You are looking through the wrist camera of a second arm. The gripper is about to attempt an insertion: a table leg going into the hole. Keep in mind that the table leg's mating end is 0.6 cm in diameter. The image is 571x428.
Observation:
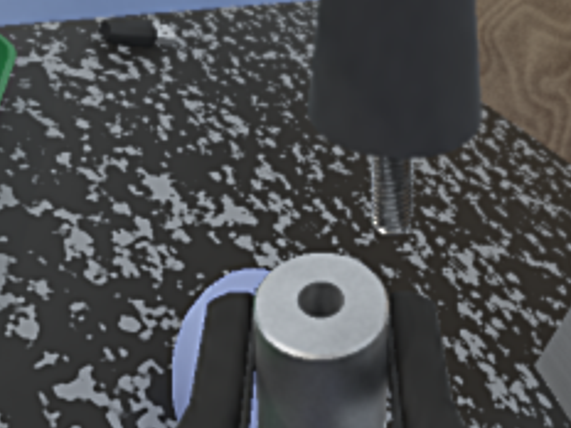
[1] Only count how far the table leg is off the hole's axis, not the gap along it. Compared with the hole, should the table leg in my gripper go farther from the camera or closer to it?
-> It should go closer to the camera.
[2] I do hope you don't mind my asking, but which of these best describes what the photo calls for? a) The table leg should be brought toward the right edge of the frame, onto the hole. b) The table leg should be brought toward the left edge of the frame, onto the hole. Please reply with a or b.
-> b
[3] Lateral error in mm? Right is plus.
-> 10 mm
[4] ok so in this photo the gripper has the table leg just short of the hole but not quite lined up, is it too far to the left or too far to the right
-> too far to the right
